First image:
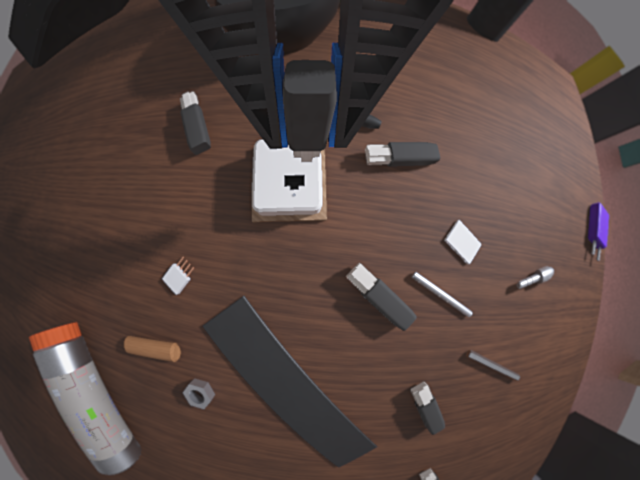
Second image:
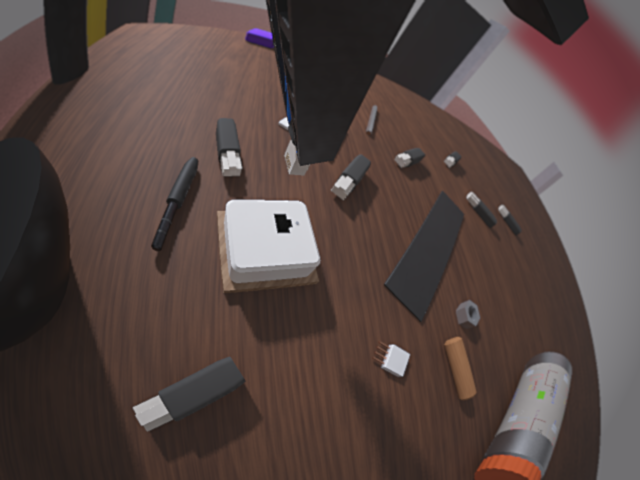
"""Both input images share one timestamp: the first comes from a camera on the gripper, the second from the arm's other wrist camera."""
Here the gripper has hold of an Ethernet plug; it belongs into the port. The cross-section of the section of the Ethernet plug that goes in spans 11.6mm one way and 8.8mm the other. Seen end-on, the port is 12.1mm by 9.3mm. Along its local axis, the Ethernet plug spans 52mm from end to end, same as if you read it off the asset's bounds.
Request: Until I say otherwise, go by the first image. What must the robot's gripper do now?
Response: Shift the Ethernet plug 7.5 mm to the left and 2.6 mm toward the viewer. Then push it straight in.
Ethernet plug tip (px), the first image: [306, 151]
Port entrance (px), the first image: [294, 180]
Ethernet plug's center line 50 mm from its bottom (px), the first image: [310, 79]
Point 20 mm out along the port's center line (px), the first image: [292, 169]
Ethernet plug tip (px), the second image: [293, 165]
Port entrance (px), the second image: [281, 223]
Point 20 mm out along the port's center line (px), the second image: [293, 199]
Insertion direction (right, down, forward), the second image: [-0.39, 0.48, 0.79]
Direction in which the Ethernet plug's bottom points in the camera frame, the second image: [-0.38, 0.50, 0.78]
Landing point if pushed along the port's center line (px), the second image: [273, 211]
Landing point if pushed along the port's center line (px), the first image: [306, 174]
